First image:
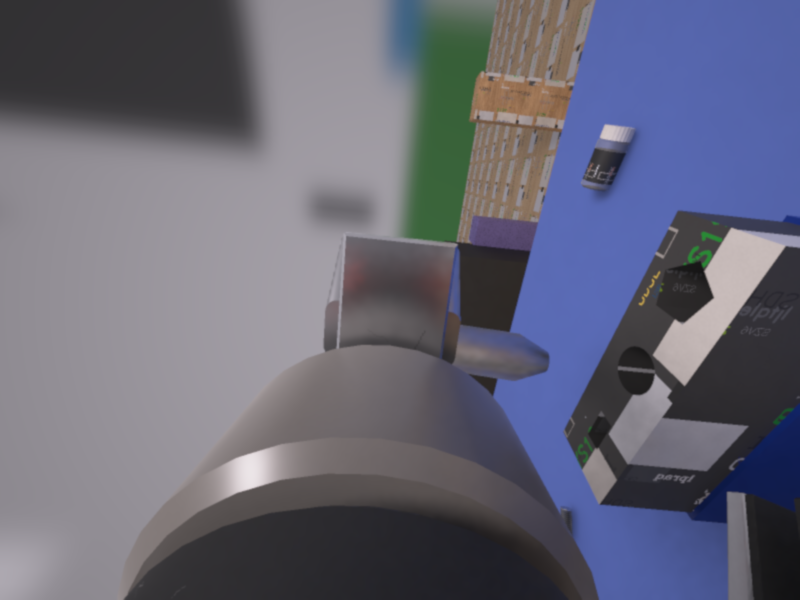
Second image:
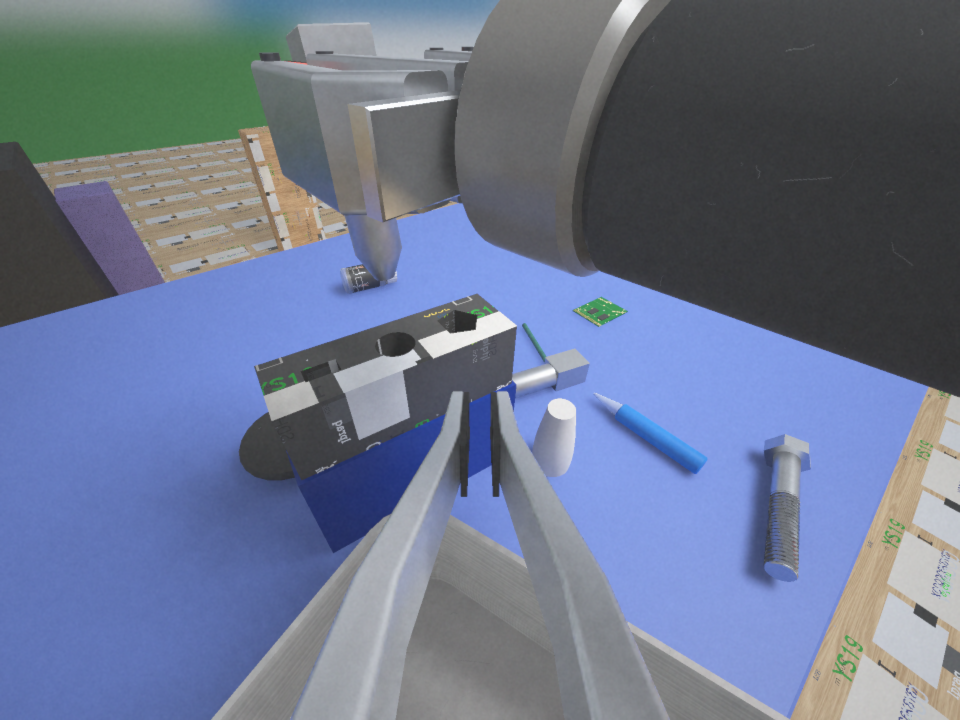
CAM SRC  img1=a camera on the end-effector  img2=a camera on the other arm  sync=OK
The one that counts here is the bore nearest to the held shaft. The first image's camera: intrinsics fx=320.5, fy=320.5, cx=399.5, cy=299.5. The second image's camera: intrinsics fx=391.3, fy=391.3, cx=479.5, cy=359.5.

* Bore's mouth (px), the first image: (634, 370)
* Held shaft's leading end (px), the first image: (545, 361)
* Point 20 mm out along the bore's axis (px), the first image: (588, 365)
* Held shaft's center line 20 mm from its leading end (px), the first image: (497, 354)
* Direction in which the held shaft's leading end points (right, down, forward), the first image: [0.98, 0.14, -0.11]
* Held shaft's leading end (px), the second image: (384, 276)
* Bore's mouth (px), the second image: (395, 344)
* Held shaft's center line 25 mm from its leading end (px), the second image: (371, 219)
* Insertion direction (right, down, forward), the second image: [-0.02, 0.76, 0.65]
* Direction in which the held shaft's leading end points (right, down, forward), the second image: [0.08, 0.82, 0.57]
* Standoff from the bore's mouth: 38.4 mm
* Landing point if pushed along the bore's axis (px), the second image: (395, 344)
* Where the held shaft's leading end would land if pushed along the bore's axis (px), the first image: (635, 370)
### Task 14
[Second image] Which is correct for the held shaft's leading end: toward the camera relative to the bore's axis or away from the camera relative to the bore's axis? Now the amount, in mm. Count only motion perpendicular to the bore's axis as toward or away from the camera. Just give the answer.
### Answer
Toward, 0.1 mm
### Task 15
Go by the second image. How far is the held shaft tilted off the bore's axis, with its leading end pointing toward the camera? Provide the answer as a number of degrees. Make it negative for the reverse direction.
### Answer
6.9
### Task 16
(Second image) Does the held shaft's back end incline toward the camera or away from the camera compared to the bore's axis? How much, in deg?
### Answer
Away, 6.9 degrees
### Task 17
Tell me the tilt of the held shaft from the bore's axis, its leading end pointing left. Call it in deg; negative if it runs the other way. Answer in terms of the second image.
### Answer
-4.0
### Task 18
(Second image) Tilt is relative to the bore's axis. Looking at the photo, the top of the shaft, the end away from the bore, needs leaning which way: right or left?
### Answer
right
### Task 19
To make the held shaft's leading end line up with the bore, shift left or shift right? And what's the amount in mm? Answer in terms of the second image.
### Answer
Left, 0.1 mm
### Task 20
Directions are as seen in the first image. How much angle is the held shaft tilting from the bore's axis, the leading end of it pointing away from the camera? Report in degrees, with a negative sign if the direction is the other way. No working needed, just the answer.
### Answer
-7.2
